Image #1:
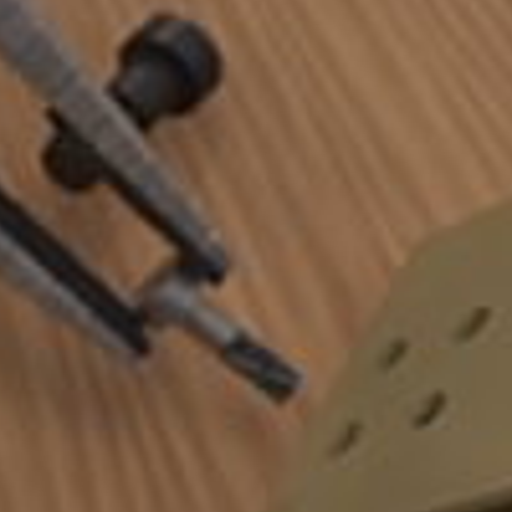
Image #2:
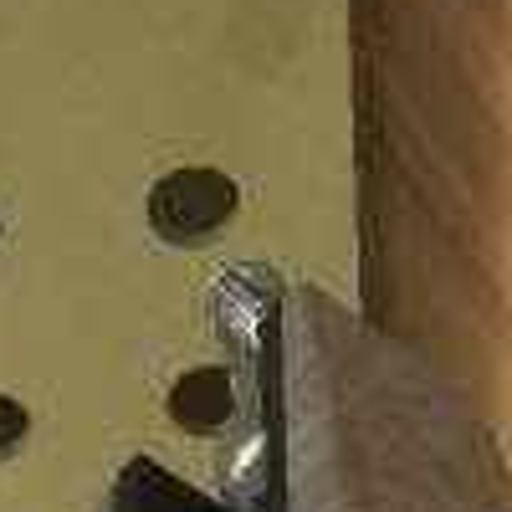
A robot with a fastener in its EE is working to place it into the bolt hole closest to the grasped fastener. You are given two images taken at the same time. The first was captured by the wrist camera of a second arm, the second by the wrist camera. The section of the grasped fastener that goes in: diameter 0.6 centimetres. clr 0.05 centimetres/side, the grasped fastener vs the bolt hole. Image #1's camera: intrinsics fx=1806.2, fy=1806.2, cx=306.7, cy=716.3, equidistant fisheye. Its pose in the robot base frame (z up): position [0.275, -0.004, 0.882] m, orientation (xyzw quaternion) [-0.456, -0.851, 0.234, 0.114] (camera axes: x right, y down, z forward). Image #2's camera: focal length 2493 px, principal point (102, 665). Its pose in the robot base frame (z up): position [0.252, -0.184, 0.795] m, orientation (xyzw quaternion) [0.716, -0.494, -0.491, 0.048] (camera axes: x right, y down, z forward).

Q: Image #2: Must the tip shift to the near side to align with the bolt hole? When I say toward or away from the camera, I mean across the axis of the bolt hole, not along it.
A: Yes
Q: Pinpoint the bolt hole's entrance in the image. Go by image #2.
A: (193, 207)
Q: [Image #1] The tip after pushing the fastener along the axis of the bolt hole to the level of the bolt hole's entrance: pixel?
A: (335, 436)
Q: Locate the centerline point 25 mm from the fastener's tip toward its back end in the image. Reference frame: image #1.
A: (158, 285)
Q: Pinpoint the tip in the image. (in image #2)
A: (244, 295)
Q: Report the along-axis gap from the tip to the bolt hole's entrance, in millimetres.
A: 10.0 mm
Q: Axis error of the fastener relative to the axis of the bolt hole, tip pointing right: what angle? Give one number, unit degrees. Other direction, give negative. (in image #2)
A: -4
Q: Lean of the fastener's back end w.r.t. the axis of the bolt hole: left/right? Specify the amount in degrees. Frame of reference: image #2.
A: Right, 4°
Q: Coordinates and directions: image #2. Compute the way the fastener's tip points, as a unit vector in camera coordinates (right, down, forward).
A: [-0.13, -0.60, 0.79]
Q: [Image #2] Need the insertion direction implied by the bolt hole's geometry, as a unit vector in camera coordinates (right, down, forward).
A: [-0.06, -0.66, 0.74]
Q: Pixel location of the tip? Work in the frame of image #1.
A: (289, 390)
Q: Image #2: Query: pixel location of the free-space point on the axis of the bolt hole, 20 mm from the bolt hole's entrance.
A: (221, 364)
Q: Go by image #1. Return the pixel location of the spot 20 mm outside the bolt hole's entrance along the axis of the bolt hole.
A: (249, 346)
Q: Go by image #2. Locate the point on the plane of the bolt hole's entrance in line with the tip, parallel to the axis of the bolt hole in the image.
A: (229, 220)
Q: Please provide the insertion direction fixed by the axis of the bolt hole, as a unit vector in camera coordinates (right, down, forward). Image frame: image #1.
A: [0.66, 0.60, 0.46]
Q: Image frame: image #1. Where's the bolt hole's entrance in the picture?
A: (342, 439)
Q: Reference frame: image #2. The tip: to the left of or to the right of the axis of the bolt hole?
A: Right
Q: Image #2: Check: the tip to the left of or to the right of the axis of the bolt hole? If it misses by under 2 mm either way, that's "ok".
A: Right
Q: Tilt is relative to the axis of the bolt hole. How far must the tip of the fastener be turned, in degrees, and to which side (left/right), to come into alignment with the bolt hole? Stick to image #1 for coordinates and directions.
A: 6 degrees, left
